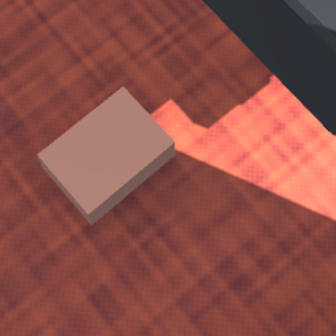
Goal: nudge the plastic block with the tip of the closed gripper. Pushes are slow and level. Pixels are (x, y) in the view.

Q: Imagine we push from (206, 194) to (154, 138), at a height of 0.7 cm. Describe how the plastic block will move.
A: It slides, and turns counterclockwise by about 35° (seen from above).
